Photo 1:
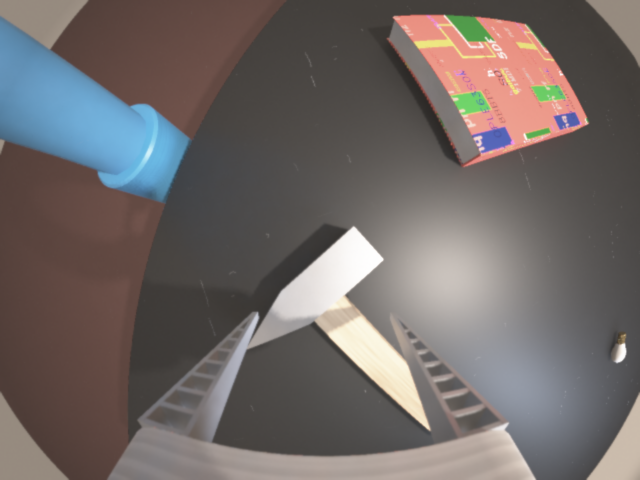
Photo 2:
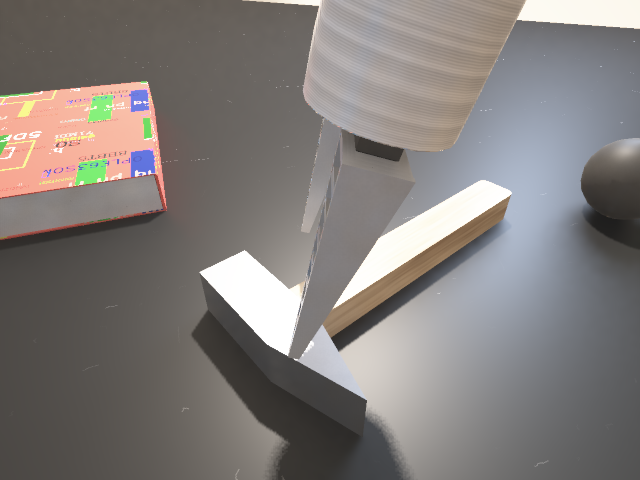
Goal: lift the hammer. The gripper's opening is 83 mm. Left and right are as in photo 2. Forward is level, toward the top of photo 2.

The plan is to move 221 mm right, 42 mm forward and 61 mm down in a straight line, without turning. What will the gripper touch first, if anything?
The hammer
